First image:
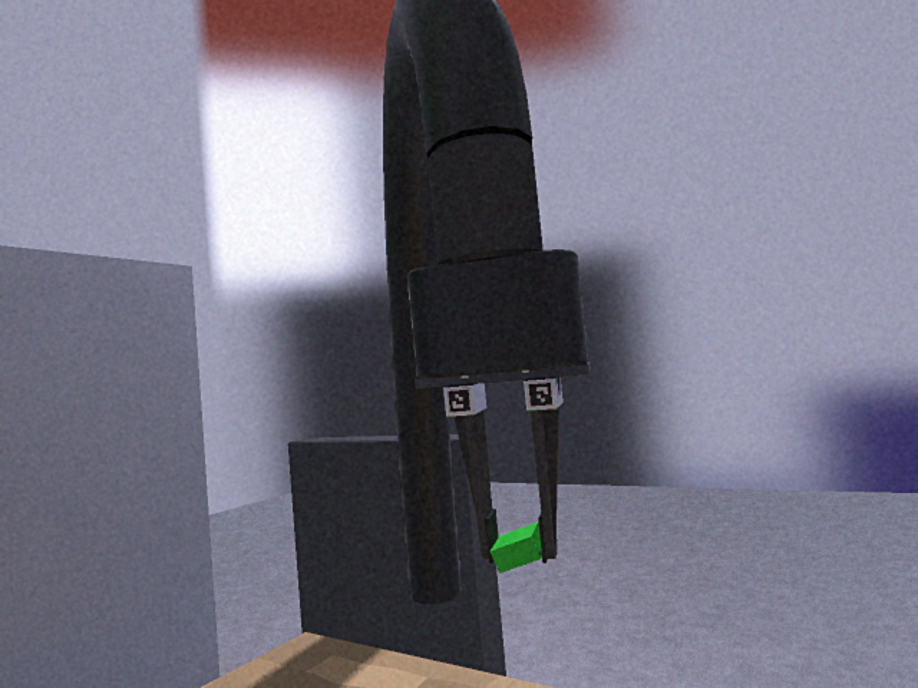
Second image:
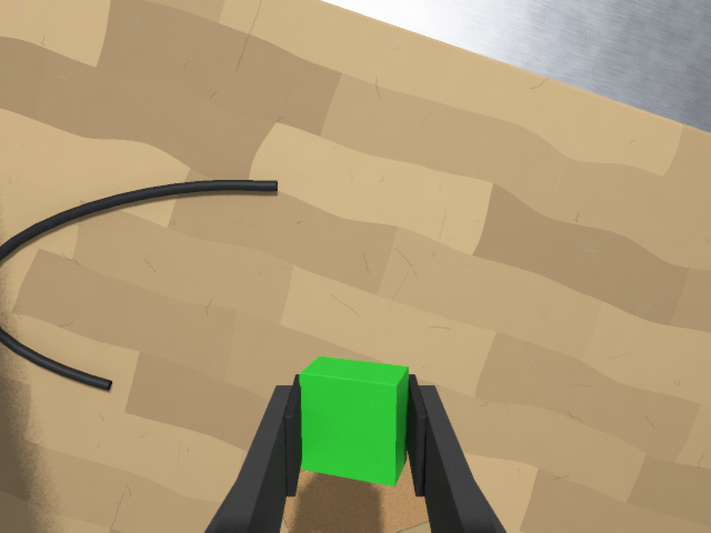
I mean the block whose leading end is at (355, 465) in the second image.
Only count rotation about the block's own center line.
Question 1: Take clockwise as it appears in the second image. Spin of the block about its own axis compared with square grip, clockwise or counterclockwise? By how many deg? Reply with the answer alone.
clockwise, 18°
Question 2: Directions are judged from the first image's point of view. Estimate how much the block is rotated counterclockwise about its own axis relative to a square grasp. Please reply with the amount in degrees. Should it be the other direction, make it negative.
+18
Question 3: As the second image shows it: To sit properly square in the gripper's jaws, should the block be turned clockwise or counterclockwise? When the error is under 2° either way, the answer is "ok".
counterclockwise
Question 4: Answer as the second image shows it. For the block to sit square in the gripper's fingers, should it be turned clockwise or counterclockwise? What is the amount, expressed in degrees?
counterclockwise, 18°
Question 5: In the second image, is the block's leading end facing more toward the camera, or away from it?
away
